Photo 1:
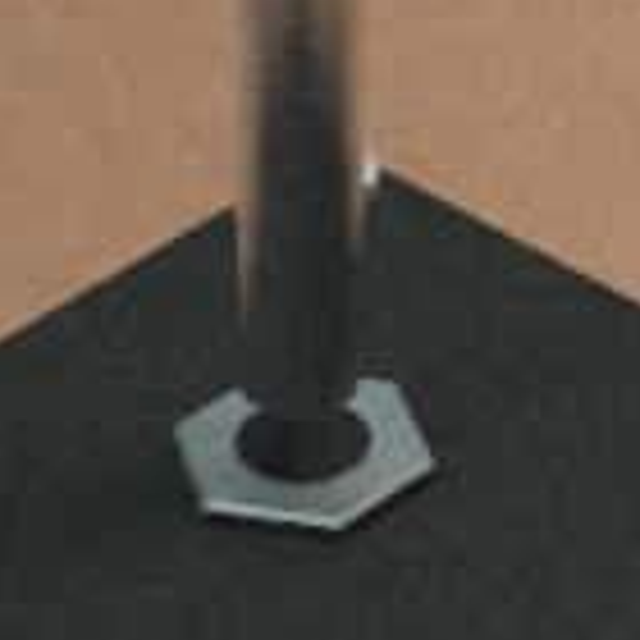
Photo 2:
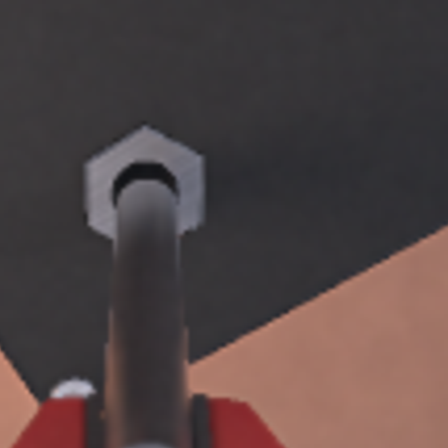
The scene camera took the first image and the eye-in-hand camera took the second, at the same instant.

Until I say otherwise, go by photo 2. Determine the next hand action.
Swing the held component's back end 3° away from the camera, pivoting on its leading end. Then guide it straight in.
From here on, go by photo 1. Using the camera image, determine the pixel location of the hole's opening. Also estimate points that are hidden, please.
[302, 440]
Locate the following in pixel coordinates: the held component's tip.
[298, 378]
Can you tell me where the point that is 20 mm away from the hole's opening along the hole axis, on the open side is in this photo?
[288, 170]
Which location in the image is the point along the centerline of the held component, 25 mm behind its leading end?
[301, 37]
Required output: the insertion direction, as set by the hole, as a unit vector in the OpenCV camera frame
[0.07, 0.82, 0.57]
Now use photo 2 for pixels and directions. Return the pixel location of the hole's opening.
[144, 194]
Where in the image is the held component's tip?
[146, 210]
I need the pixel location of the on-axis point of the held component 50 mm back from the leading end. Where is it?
[147, 382]
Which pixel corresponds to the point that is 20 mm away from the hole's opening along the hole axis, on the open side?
[152, 255]
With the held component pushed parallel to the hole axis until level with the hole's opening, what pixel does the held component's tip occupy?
[144, 197]
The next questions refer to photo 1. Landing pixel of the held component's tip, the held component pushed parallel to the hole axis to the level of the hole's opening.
[301, 436]
